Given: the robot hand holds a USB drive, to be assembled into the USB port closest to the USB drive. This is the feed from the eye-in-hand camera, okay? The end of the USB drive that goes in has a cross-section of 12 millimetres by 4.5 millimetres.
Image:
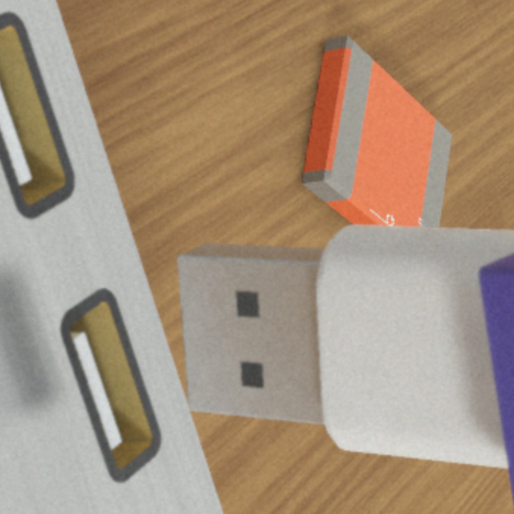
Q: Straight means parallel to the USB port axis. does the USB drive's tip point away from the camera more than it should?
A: no
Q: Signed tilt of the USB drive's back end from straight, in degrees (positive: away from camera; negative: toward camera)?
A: +8°
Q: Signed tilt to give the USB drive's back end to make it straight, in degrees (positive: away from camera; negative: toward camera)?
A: -8°
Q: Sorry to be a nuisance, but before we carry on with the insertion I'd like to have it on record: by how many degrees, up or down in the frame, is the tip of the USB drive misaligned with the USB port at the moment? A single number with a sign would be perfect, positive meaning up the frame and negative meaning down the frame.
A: +7°
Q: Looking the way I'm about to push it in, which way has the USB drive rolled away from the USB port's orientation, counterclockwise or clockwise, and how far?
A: Clockwise, 10°.
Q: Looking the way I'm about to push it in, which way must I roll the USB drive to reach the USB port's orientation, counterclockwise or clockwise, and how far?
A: Counterclockwise, 10°.
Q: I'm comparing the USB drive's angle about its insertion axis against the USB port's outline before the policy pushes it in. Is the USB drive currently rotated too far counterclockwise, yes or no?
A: No.
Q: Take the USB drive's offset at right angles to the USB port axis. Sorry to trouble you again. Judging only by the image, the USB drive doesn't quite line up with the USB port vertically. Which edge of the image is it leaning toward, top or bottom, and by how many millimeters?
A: Top, 4.2 mm
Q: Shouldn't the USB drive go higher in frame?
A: No
